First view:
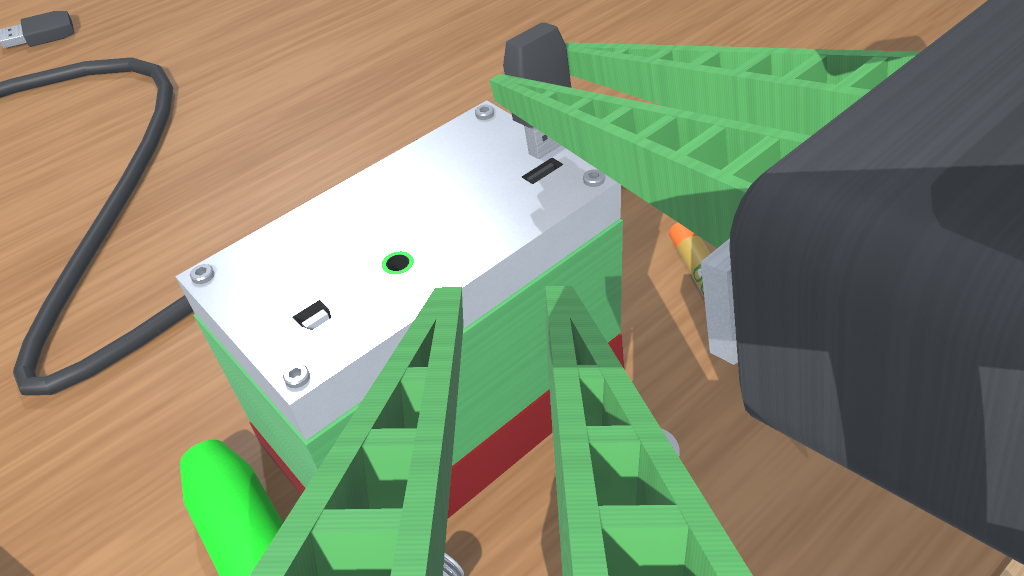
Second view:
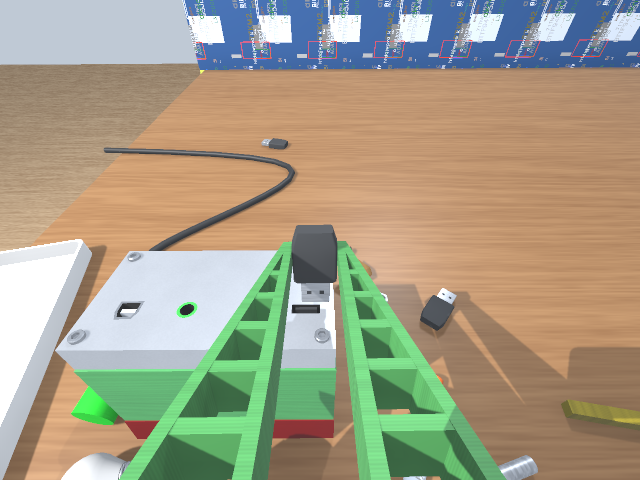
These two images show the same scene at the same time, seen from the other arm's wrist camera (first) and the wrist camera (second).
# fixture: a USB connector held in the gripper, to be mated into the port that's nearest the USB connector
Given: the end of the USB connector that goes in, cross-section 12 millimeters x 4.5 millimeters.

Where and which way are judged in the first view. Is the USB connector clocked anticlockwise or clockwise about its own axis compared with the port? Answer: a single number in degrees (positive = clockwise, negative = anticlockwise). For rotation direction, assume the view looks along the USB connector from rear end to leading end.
-1
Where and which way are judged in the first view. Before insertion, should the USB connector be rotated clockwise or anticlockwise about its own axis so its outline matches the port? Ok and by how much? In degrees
Clockwise, 1°
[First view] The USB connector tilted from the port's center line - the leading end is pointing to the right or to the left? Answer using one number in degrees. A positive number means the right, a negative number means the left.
+4
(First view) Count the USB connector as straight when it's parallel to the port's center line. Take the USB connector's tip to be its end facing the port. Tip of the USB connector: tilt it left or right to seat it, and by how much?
Left by 4°
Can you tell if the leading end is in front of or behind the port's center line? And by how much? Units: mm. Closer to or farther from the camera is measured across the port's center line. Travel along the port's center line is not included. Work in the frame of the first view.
Behind, 4.2 mm
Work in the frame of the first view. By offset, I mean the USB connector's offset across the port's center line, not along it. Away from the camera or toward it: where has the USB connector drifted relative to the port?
Away from it
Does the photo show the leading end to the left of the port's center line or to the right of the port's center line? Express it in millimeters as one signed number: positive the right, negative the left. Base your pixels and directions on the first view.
+2.2
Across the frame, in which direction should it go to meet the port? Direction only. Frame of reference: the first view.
left
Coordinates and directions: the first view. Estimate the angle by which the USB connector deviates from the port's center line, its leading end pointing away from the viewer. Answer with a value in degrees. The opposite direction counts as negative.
-5
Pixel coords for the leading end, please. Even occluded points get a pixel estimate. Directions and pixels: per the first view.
(548, 147)
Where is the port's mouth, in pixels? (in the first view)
(542, 170)
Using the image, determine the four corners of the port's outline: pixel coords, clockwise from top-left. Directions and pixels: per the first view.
(520, 176), (552, 157), (564, 164), (532, 184)
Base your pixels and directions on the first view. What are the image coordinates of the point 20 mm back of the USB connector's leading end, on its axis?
(539, 86)
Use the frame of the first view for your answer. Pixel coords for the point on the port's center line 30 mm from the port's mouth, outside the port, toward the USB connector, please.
(536, 81)
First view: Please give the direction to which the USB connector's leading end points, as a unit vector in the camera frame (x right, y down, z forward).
[0.15, 0.74, 0.65]
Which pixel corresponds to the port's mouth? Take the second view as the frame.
(305, 308)
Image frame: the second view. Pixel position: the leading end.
(315, 298)
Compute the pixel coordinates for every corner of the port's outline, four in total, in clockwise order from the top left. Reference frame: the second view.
(292, 304), (320, 304), (320, 313), (291, 313)
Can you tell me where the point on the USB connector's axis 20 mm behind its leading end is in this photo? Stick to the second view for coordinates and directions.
(314, 261)
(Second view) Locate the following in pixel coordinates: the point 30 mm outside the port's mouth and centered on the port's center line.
(303, 258)
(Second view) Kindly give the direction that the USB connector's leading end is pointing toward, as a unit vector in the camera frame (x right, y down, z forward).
[0.01, 0.84, 0.54]
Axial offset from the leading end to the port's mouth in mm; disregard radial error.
4.9 mm
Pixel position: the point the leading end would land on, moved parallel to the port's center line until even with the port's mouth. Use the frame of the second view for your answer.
(315, 305)
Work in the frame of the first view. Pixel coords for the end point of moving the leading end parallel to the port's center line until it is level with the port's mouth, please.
(549, 161)
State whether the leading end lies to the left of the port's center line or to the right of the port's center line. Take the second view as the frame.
Right
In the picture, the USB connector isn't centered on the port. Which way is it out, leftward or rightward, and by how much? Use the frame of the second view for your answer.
Rightward, 4.5 mm
